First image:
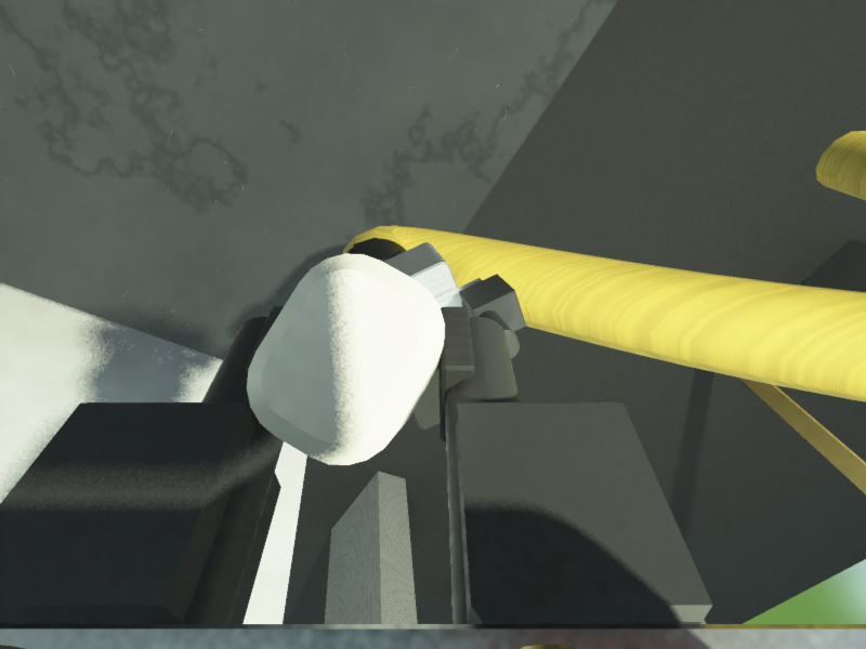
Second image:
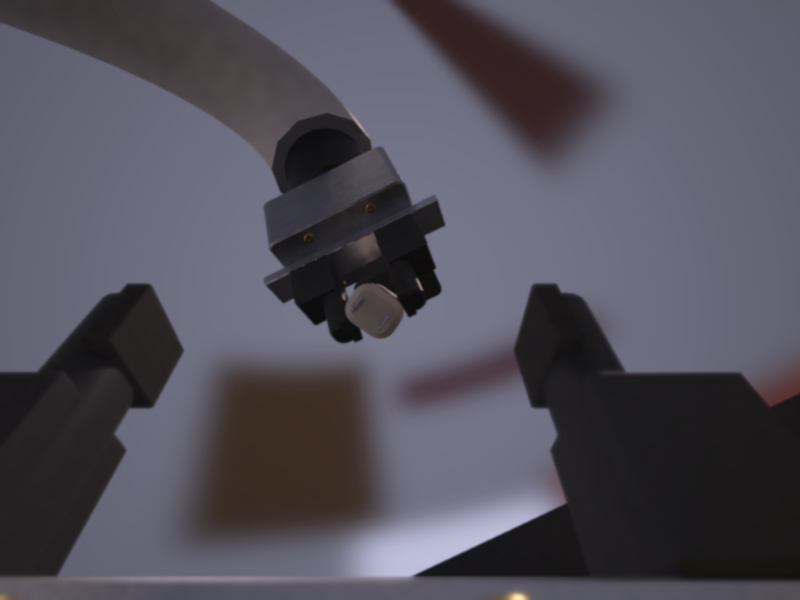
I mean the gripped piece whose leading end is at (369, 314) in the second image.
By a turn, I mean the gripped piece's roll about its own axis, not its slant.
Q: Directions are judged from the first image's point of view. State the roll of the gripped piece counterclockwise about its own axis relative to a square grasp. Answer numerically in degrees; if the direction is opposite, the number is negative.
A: -30

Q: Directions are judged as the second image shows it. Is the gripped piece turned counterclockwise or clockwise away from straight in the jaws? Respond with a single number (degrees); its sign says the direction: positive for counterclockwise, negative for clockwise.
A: 30

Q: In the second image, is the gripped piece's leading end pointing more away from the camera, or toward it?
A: Toward

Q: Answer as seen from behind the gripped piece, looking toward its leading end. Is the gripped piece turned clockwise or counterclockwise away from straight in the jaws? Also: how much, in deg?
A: Clockwise, 30°

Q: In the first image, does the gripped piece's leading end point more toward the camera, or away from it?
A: Away

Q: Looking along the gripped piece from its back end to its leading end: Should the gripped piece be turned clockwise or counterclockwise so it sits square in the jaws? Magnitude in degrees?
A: Counterclockwise, 30°
